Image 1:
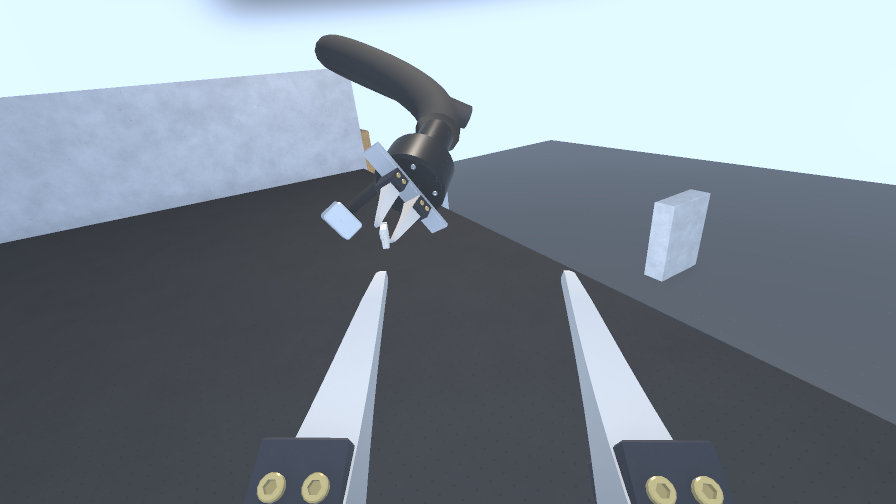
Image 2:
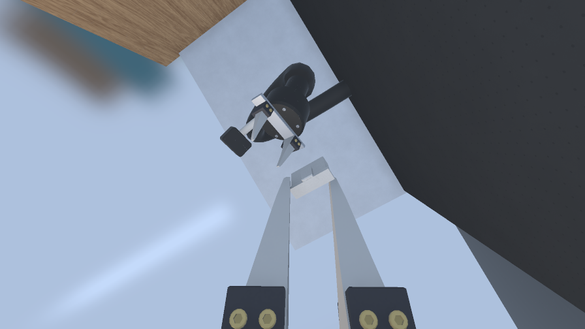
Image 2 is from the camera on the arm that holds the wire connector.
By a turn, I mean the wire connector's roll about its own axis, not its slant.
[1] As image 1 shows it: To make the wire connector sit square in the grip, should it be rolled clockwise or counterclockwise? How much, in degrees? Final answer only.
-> 32° counterclockwise

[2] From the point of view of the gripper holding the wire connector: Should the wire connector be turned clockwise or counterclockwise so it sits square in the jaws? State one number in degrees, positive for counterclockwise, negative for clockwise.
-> -32

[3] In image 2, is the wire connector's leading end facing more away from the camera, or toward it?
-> Away

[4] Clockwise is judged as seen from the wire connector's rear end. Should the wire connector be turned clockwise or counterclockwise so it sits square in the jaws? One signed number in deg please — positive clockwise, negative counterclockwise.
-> 32

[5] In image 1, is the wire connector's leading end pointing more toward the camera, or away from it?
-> Toward
